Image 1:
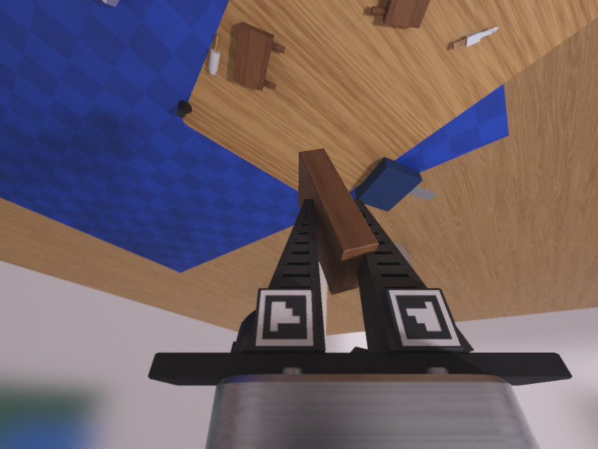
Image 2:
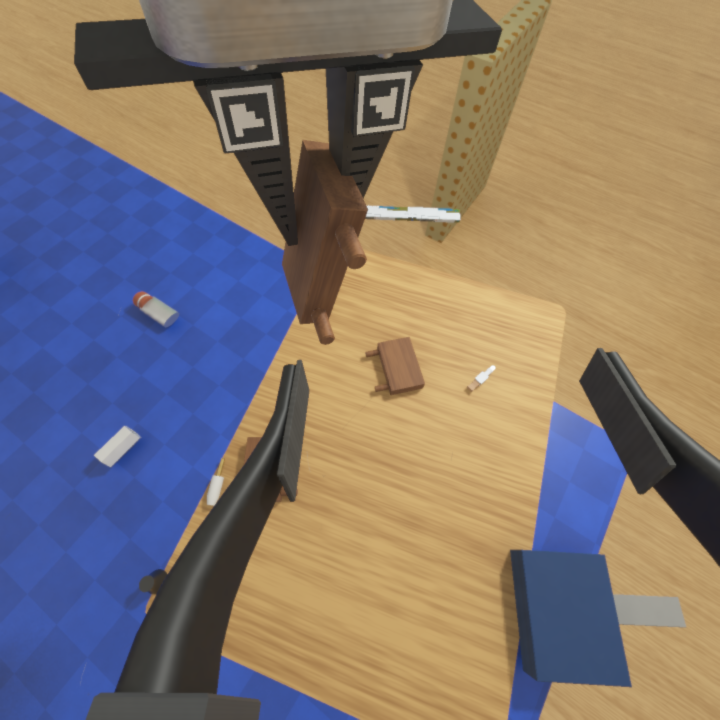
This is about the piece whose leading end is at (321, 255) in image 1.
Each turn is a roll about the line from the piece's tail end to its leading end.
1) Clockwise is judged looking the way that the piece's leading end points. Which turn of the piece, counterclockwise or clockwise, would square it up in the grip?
clockwise
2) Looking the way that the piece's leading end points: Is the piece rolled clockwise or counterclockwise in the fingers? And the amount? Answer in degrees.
15° counterclockwise
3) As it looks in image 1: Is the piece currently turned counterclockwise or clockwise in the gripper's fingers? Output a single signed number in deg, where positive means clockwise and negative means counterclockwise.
-15
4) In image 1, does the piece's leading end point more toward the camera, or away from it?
away
